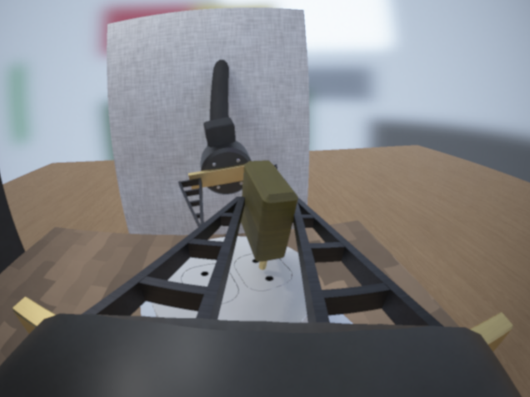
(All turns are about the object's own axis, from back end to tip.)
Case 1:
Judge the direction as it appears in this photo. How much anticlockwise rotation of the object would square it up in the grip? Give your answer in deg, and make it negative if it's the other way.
-19
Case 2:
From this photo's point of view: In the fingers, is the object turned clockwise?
no
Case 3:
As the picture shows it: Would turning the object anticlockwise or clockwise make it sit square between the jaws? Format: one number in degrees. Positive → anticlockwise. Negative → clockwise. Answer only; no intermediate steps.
-19
